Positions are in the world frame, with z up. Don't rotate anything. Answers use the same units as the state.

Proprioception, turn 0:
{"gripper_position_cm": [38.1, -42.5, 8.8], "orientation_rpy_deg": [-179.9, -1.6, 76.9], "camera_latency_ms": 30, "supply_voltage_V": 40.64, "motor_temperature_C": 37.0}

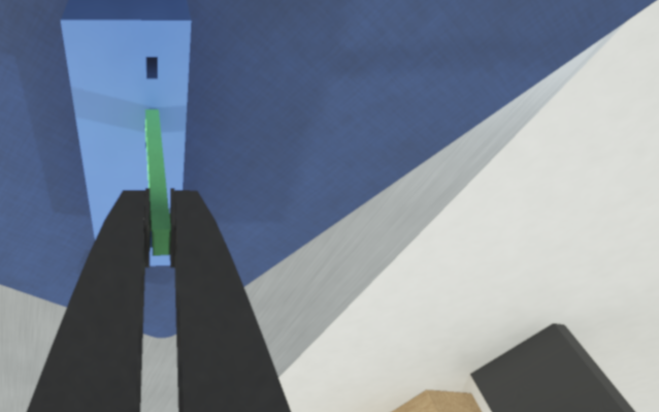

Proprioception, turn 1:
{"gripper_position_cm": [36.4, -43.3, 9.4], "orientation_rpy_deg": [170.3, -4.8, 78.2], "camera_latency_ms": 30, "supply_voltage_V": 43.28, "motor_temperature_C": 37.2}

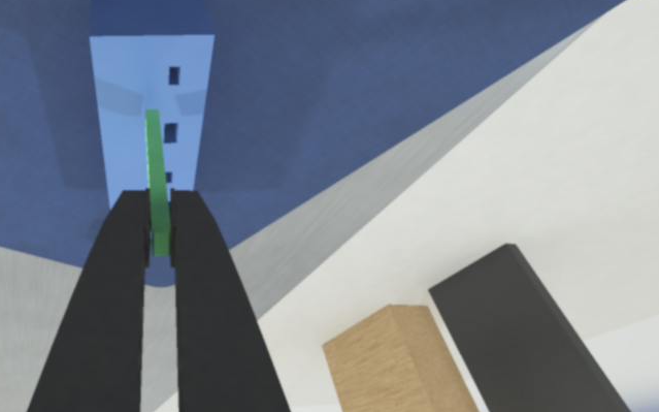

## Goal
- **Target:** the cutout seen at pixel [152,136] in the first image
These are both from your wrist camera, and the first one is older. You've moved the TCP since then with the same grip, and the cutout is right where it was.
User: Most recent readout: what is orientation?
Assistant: [170.3, -4.8, 78.2]
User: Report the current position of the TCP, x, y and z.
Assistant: [36.4, -43.3, 9.4]
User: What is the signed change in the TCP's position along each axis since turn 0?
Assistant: [-1.7, -0.8, 0.6]
